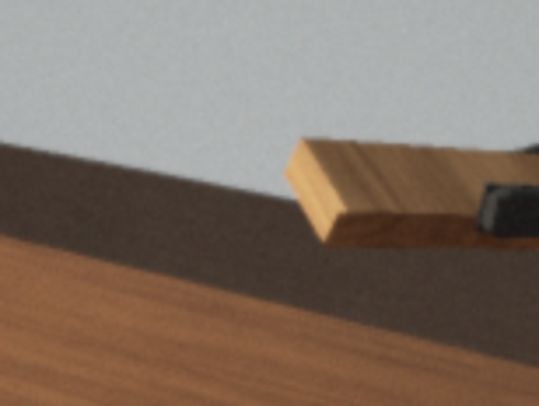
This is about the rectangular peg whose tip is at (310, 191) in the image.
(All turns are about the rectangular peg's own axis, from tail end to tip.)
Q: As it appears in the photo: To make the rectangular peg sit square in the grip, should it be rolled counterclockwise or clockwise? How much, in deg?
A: Counterclockwise, 26 degrees

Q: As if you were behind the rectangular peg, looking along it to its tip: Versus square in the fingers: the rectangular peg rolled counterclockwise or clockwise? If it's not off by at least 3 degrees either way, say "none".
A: Counterclockwise

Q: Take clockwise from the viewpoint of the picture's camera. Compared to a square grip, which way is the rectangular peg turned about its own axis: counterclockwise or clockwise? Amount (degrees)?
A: Clockwise, 26 degrees
